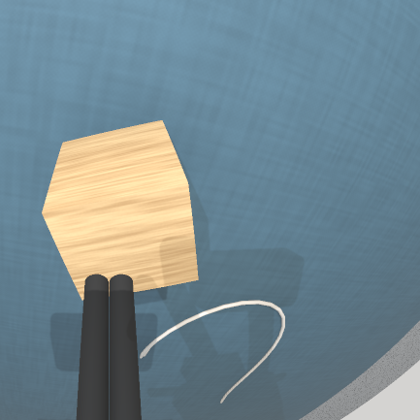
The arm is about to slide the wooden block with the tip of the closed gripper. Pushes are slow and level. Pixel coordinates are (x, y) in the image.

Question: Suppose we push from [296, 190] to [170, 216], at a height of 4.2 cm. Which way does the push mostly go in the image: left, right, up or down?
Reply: left

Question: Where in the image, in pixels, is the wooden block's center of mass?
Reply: [124, 205]

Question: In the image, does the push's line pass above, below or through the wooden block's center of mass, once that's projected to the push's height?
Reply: Through it

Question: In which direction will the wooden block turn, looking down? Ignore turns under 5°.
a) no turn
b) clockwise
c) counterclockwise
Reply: a
